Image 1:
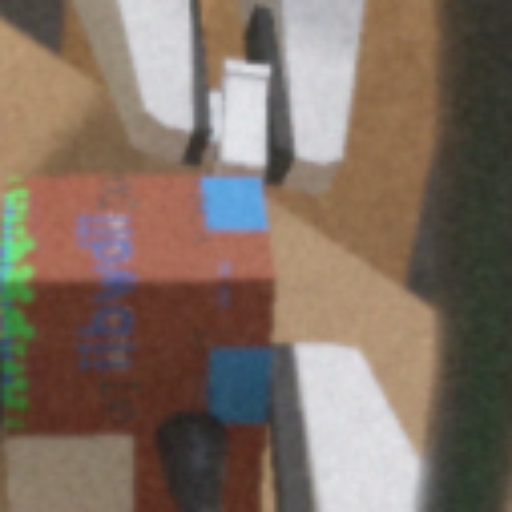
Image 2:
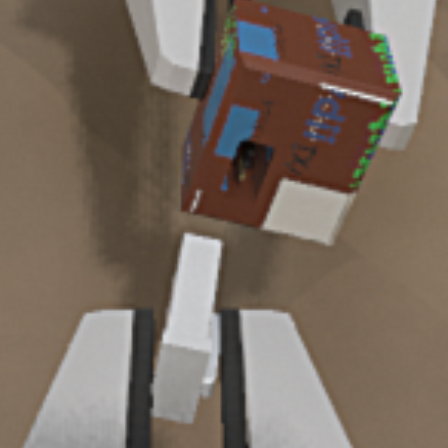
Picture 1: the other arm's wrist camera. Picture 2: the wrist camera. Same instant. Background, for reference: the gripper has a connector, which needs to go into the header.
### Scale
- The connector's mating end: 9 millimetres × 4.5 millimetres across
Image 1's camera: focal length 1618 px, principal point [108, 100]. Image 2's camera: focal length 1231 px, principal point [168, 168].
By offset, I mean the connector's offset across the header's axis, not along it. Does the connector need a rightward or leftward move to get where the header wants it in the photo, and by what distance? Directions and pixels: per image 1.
Leftward, 6.6 mm
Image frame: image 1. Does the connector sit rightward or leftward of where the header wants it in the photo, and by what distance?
Rightward, 6.6 mm
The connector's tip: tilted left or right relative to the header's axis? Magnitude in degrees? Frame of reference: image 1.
Left, 6°
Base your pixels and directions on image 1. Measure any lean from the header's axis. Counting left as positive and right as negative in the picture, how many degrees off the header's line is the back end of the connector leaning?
-6°
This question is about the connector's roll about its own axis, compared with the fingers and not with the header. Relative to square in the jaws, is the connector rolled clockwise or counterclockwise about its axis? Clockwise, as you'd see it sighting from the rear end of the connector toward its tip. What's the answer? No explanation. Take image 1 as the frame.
Clockwise
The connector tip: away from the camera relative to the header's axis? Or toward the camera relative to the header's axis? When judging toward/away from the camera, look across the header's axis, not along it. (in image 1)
Away
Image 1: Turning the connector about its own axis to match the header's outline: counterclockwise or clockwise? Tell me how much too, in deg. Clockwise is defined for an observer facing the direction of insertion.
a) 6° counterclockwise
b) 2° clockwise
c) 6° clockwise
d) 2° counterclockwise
c
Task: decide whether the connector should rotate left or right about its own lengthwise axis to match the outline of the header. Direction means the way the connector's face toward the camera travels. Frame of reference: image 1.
Left
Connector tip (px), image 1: [236, 200]
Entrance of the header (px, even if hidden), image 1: [181, 317]
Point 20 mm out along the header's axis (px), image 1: [170, 195]
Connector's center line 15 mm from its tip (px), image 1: [240, 125]
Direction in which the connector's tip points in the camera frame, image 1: [-0.10, 0.49, -0.86]
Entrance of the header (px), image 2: [247, 172]
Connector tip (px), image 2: [196, 265]
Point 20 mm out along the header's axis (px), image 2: [254, 270]
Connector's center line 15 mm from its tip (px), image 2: [182, 353]
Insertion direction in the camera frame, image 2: [0.01, -0.58, 0.82]
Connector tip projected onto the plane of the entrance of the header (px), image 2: [195, 165]
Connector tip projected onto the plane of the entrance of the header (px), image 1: [255, 324]
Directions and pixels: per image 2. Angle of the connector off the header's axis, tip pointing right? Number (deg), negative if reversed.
+6
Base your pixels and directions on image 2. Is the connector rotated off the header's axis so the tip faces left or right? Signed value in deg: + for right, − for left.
+6
